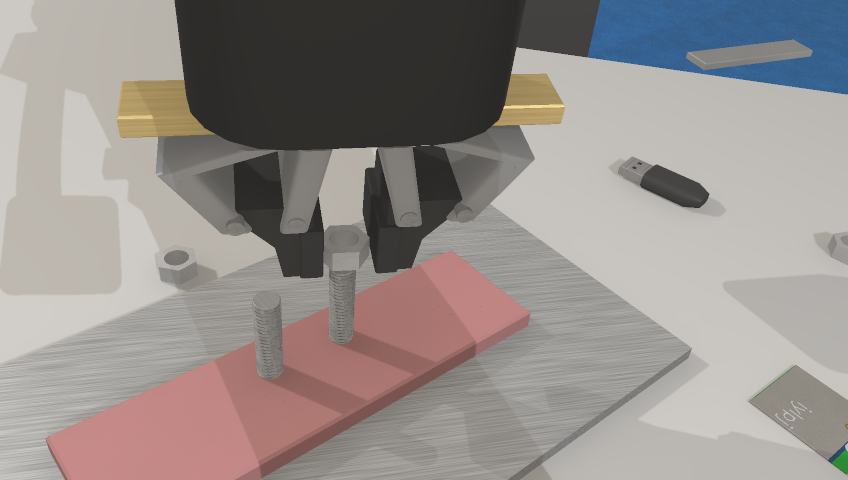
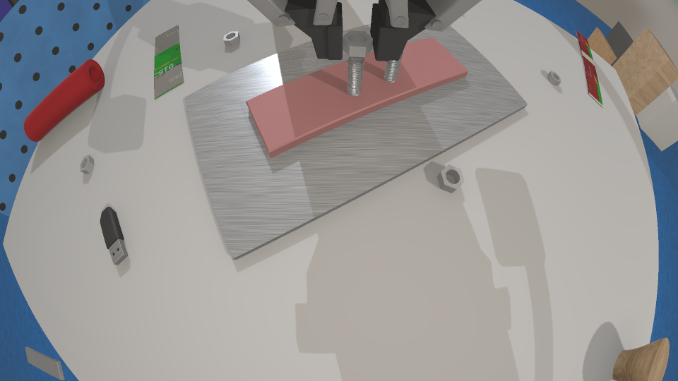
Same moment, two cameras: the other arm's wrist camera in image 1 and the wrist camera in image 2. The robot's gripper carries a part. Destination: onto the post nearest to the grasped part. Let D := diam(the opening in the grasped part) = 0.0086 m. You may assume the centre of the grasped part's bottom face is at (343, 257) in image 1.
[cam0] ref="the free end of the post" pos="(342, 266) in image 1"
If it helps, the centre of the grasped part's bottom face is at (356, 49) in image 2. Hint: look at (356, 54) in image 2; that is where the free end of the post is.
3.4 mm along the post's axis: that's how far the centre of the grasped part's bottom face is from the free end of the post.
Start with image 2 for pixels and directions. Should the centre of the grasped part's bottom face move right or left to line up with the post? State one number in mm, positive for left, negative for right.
-0.2
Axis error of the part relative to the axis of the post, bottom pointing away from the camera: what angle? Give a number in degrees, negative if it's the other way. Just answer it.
0
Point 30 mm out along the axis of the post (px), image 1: (344, 180)
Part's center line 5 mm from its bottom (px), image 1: (343, 243)
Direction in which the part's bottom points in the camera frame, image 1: [-0.08, 0.79, 0.61]
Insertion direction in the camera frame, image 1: [-0.08, 0.79, 0.61]
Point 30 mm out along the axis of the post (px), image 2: (360, 2)
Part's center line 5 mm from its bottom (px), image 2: (357, 41)
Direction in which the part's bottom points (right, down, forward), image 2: [-0.01, 0.34, 0.94]
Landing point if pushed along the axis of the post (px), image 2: (356, 54)
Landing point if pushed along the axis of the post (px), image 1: (343, 266)
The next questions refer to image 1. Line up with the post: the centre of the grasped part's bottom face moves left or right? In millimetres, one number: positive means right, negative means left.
-0.2
